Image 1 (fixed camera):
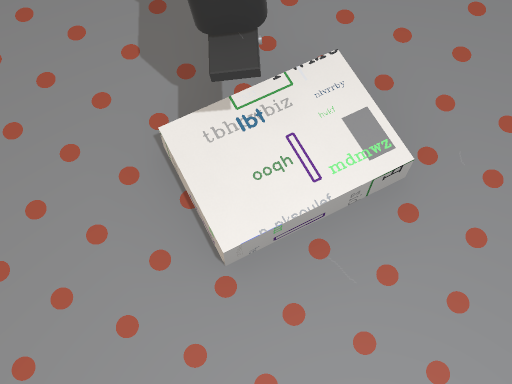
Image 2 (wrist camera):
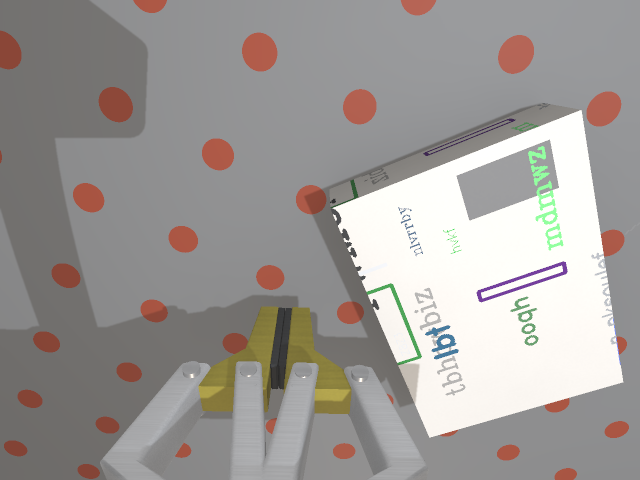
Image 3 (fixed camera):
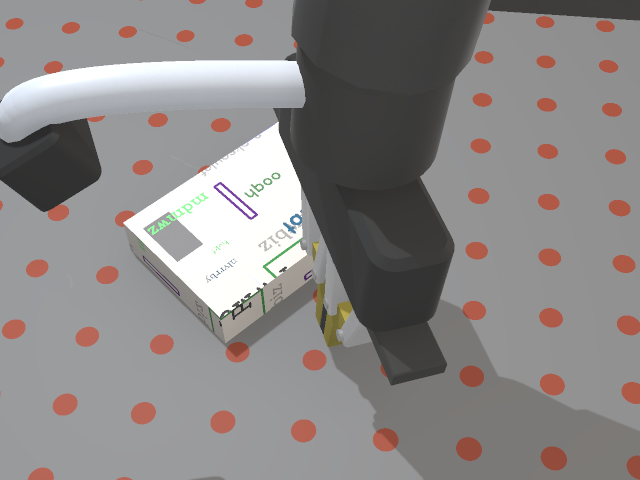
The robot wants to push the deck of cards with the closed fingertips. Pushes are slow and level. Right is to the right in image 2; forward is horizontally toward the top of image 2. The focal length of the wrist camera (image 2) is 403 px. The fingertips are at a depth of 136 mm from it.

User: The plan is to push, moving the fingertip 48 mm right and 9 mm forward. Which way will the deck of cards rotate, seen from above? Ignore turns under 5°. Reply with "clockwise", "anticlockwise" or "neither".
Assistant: neither
